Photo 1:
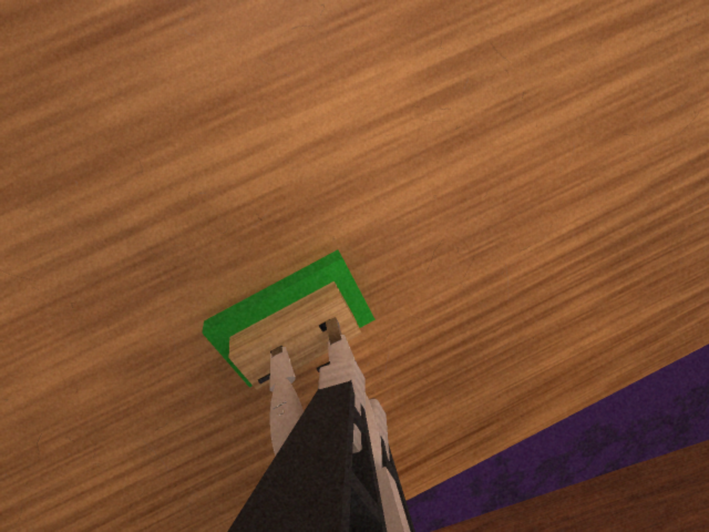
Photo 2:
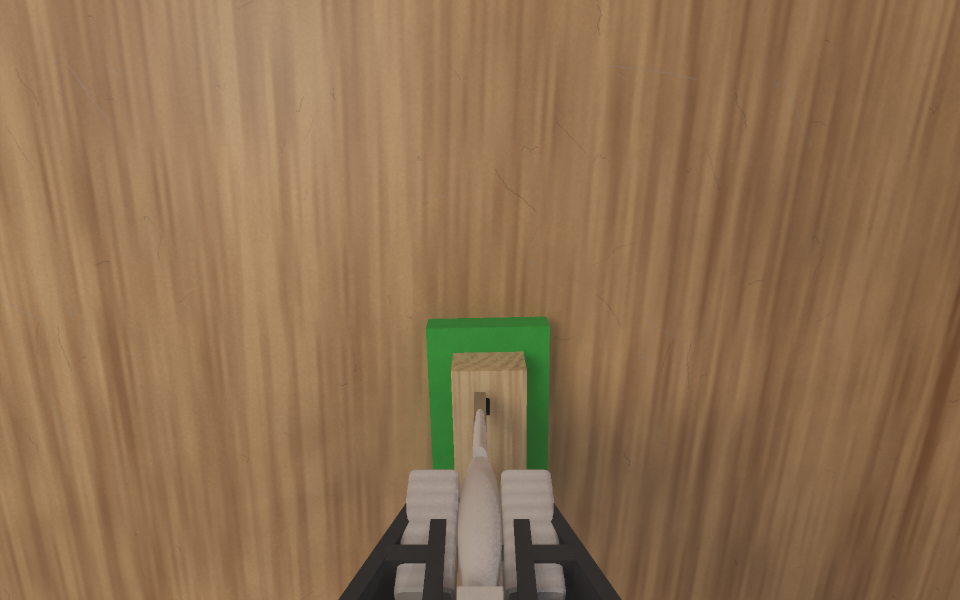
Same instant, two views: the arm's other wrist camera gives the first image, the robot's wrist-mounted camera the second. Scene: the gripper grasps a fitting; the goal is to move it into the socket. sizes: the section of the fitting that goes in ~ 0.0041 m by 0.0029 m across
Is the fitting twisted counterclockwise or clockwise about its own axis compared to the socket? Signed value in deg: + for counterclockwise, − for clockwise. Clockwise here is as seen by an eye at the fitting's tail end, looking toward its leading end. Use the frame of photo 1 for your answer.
-1
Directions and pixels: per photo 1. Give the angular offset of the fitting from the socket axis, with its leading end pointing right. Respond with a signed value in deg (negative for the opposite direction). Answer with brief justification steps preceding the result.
Leading end at (331, 321)
20 mm back along its center line: (341, 359)
If it were straight, that would be at (345, 357)
The difference has a component of 4.3 px left
At about 3.2 px/mm, that's 4.3 / 3.2 = 1.3 mm
Its tail end leans asin(1.3 / 20) = 4° that way, so its leading end points right
Answer: 4
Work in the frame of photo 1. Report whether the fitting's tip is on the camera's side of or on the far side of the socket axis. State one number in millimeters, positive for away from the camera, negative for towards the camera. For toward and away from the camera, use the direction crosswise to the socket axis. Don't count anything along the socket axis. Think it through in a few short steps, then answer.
Photo 1: leading end at (331, 321), socket at (326, 325)
Photo 2: leading end at (480, 398), socket at (482, 406)
Let g be the gap along the axis, d the offset away from photo 1's camera, and s the offset to the right in photo 1
s ≈ 2.3 mm
In photo 1 it looks -0.6 mm out along the axis: 0.59 g + 0.8 d - 0.01 s = -0.6
In photo 2 it looks -0.7 mm across the axis (right is positive): 0.99 d + 0.16 s = -0.7
Solving: g = 0.5 mm, d = -1.1 mm
Answer: -1.1
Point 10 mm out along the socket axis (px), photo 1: (332, 342)
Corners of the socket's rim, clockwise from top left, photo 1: (318, 325), (330, 319), (334, 325), (322, 332)
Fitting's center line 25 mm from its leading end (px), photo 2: (480, 461)
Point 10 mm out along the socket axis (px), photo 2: (482, 426)
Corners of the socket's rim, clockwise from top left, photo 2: (475, 398), (489, 398), (489, 415), (476, 415)
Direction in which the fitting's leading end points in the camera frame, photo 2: [0.00, -0.35, 0.94]
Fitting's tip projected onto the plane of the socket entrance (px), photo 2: (480, 398)
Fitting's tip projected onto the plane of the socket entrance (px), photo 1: (331, 321)
